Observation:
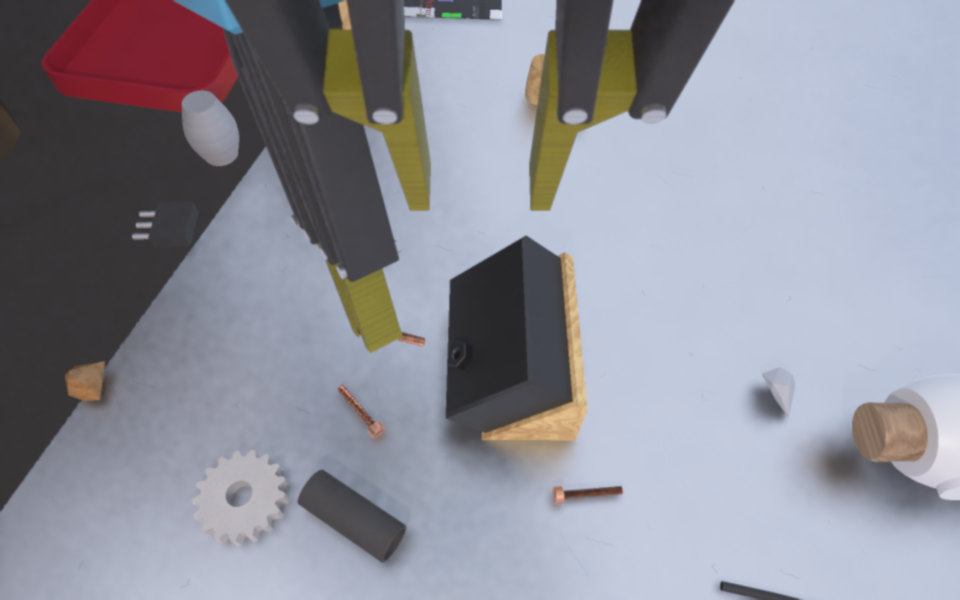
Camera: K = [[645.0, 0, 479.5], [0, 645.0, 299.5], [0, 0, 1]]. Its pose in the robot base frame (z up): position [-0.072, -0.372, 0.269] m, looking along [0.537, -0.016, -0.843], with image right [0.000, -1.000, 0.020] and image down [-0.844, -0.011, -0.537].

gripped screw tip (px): x=422, y=342
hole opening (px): x=455, y=353
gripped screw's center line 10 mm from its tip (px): x=404, y=337
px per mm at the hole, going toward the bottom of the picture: 2.2
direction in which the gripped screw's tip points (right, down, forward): [0.71, 0.24, 0.66]
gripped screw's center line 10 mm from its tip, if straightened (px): x=404, y=333
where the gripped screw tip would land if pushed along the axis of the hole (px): x=461, y=359
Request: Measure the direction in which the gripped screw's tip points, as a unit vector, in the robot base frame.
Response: [0.15, -0.72, -0.67]
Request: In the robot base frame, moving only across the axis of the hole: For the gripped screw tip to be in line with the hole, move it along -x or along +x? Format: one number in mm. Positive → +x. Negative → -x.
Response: 4.0
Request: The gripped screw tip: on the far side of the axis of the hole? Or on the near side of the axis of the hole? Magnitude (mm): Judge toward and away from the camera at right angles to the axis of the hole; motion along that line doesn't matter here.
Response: near side, 5.2 mm
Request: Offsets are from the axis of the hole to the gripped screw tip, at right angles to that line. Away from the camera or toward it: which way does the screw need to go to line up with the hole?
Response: away
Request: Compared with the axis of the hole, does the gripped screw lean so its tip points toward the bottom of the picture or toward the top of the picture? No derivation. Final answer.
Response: up
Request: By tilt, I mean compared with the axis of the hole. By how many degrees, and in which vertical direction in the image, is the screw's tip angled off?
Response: 8° up
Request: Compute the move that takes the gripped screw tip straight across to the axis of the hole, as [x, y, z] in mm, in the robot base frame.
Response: [4.0, 2.4, -2.5]
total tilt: 9 deg
